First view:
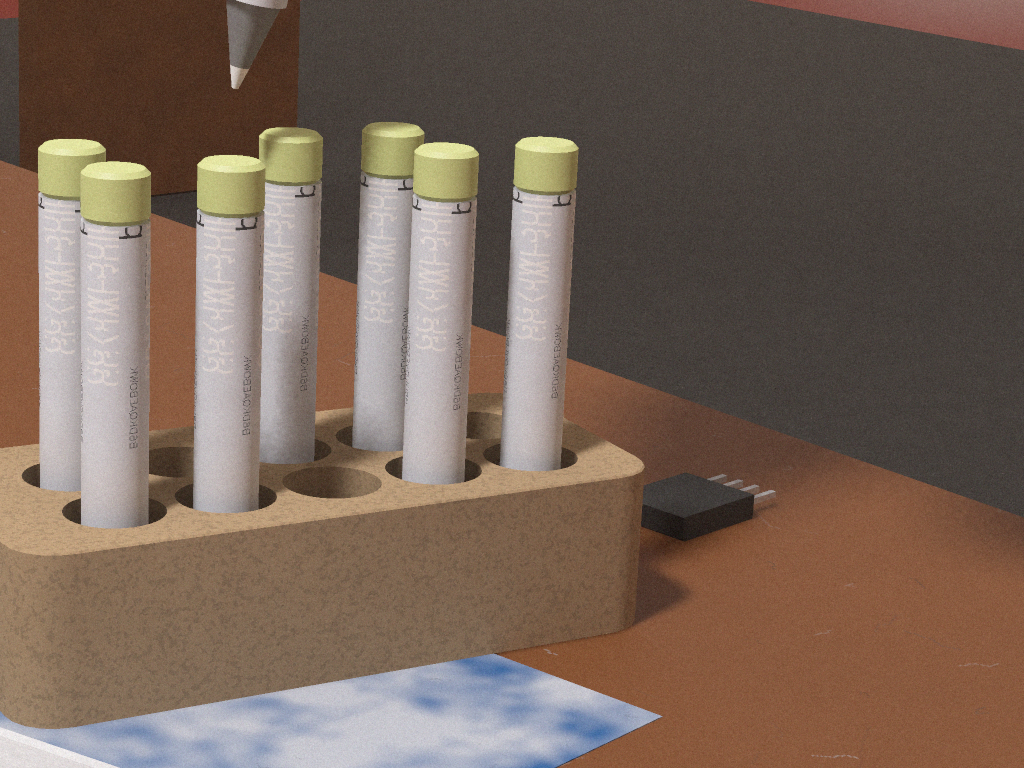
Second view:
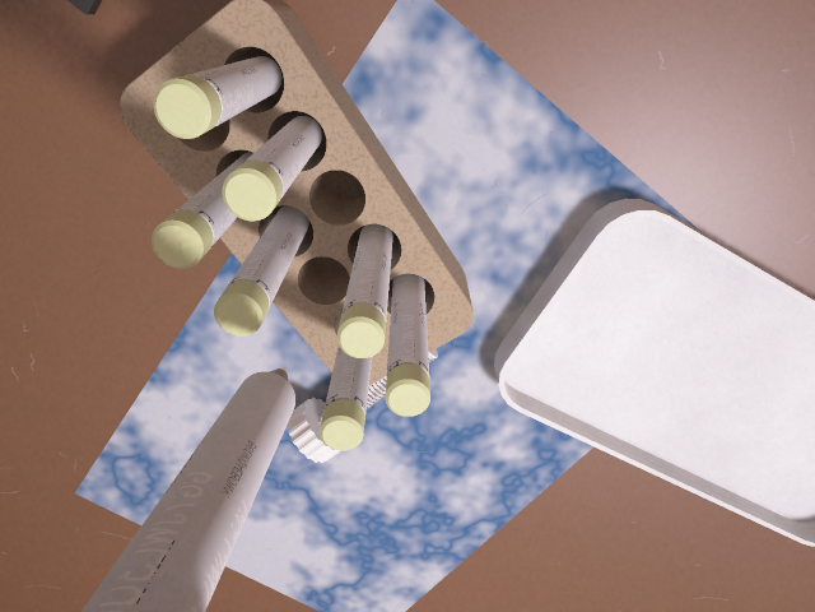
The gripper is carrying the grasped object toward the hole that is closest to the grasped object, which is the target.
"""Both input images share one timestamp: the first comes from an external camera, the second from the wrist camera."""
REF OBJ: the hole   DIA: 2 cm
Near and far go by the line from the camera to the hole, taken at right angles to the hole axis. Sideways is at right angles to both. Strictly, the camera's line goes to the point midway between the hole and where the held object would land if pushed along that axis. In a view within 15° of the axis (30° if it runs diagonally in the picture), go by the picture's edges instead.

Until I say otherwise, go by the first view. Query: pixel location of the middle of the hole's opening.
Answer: (180, 461)

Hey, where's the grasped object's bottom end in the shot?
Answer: (235, 88)

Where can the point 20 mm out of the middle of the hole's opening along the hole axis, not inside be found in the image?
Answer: (181, 367)

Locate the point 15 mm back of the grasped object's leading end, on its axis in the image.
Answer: (251, 13)

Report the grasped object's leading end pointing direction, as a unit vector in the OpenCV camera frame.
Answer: [-0.24, 0.93, 0.28]

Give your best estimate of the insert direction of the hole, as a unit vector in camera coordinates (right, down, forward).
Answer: [-0.05, 0.96, 0.28]

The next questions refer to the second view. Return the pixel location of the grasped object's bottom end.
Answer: (283, 369)

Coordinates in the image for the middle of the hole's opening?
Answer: (324, 281)

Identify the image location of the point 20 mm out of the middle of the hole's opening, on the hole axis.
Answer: (316, 304)

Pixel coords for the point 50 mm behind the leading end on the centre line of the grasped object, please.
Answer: (222, 477)

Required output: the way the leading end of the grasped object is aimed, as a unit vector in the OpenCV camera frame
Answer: [0.01, -0.27, 0.96]

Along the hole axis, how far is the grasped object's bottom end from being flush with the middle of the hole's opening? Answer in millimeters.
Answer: 77.5 mm

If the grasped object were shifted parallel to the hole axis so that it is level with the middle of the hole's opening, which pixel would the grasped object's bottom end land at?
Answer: (324, 256)

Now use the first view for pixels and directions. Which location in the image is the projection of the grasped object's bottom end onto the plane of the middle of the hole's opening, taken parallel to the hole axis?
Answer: (228, 465)

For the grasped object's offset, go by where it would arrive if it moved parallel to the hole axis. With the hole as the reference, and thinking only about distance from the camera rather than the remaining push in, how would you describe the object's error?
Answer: Closer to the camera than the target

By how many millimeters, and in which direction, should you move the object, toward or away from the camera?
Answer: 2.3 mm away from the camera

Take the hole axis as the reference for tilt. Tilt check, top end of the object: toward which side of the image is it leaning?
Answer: Right

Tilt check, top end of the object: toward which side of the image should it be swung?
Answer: Left

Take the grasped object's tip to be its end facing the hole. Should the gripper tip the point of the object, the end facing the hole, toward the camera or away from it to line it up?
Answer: Toward the camera

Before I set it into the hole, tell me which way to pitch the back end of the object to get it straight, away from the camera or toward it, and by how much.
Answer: Away from the camera by 2°
